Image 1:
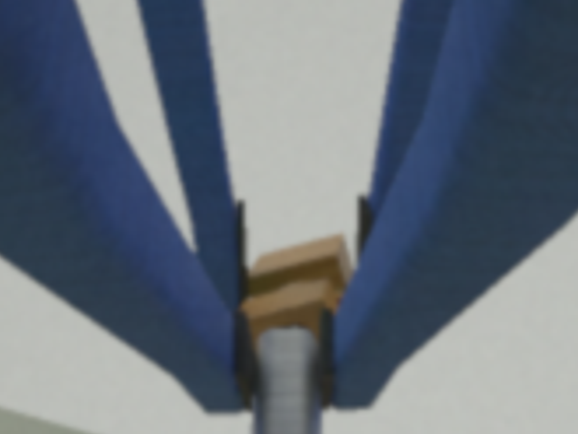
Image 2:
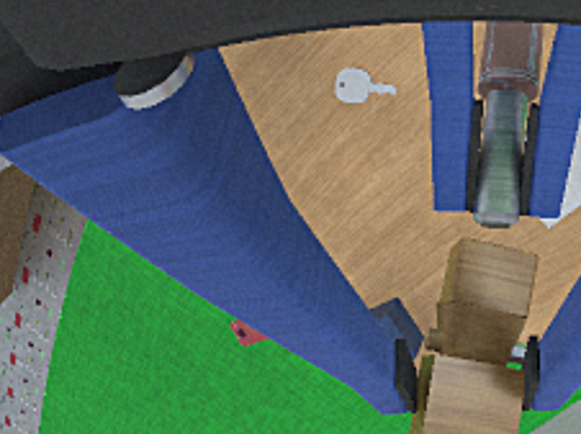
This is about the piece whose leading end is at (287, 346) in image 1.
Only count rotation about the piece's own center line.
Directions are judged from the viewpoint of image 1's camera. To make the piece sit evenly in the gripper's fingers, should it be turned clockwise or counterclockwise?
Clockwise
